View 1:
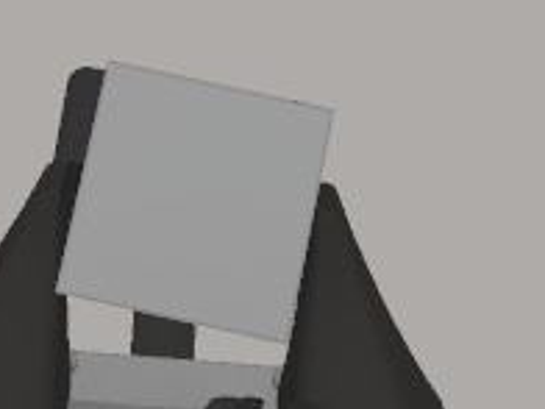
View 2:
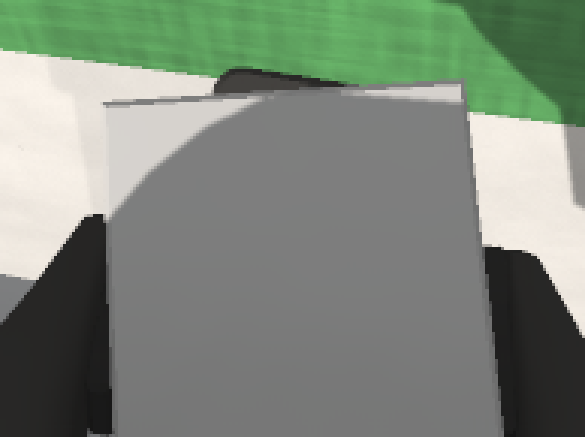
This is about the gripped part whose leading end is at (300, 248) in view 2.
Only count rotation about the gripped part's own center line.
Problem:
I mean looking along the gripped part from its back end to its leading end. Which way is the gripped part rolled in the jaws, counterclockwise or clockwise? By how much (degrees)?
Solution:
8° counterclockwise

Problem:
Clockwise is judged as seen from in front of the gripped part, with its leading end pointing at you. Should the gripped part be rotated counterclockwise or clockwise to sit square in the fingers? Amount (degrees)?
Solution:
8° counterclockwise

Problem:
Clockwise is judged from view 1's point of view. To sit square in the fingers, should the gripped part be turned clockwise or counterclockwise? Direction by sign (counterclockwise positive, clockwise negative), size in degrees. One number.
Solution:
+8

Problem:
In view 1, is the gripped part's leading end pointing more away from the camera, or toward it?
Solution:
toward
